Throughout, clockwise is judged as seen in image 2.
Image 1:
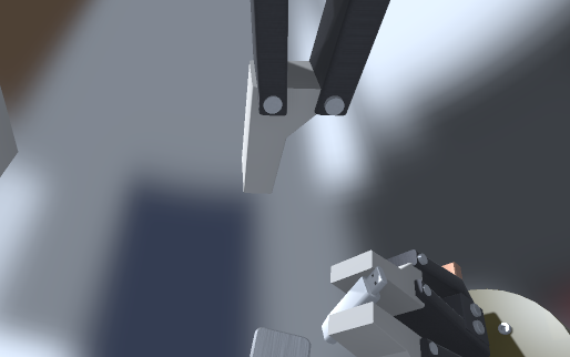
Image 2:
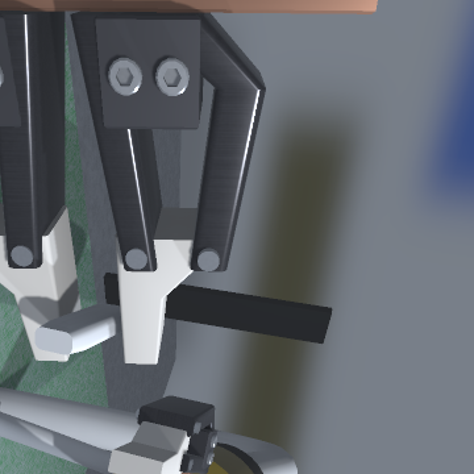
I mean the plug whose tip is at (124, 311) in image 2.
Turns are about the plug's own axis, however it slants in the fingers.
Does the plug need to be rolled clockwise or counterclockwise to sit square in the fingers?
Counterclockwise
